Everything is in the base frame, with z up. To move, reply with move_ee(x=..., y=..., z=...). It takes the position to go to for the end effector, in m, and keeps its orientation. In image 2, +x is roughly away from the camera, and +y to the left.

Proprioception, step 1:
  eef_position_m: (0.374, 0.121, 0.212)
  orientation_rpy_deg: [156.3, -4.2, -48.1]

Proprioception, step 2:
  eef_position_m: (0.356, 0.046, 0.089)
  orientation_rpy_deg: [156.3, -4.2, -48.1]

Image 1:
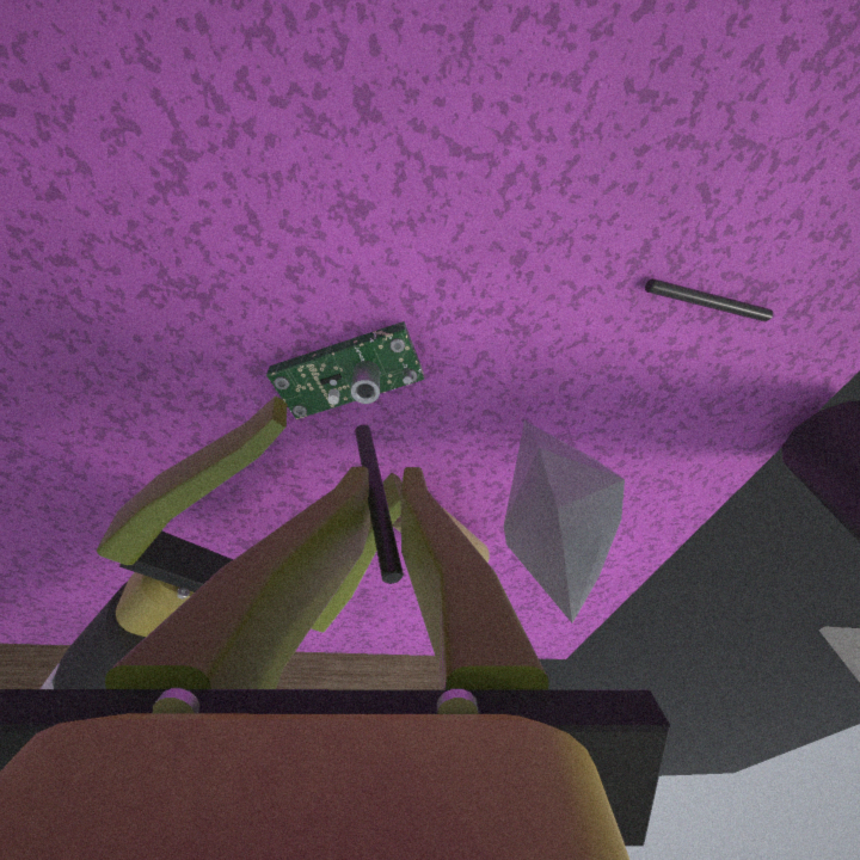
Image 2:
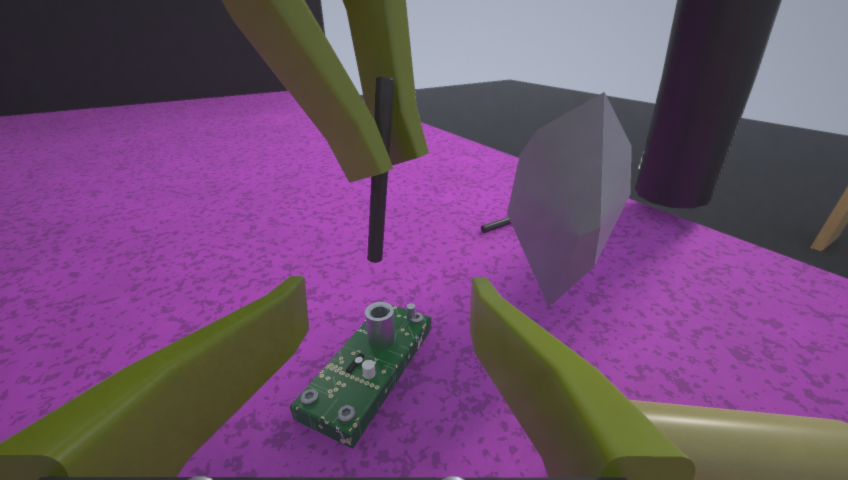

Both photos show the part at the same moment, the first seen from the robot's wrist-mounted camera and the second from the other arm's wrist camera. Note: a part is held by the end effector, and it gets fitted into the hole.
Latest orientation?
[156.3, -4.2, -48.1]

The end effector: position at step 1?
(0.374, 0.121, 0.212)

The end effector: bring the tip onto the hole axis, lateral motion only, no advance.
move_ee(x=0.356, y=0.046, z=0.089)
